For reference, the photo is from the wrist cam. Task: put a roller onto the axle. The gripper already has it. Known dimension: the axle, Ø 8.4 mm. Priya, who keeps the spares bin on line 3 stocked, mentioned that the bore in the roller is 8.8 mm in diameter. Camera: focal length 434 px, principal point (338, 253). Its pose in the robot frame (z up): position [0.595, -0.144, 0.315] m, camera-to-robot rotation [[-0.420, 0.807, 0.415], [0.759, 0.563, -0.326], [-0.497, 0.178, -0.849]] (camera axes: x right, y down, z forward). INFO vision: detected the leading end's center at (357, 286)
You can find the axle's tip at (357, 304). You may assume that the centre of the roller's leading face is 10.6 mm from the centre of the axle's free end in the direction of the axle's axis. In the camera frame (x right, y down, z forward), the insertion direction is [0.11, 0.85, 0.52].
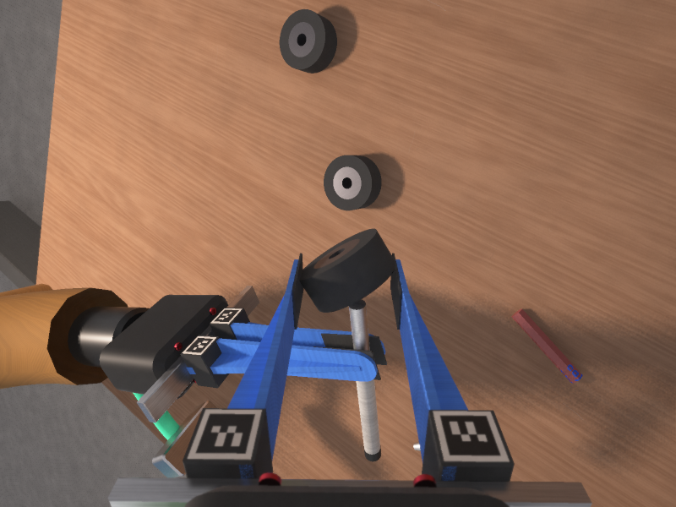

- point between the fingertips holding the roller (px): (347, 270)
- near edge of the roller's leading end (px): (352, 304)
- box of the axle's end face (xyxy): [348, 299, 365, 309]
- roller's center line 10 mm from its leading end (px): (346, 268)
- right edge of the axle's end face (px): (365, 303)
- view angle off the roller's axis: 74°
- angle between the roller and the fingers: 101°
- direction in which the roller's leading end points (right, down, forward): [0.52, 0.83, 0.19]
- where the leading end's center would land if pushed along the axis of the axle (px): (359, 304)
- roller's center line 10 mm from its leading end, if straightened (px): (355, 268)

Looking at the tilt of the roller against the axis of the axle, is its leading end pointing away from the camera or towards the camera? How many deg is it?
18° towards

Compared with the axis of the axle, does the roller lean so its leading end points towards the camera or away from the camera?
towards

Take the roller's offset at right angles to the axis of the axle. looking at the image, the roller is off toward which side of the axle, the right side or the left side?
the right side

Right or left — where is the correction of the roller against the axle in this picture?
Left

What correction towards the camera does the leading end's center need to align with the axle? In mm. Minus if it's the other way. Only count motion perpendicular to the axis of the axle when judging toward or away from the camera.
0.1

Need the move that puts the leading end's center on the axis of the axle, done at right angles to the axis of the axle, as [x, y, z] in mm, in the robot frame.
[0.5, -0.6, 0.5]

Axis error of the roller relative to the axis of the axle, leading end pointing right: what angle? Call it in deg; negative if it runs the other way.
25

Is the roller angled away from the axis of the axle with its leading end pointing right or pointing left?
right

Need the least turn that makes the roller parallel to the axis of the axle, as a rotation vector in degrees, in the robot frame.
[-10, -3, -29]
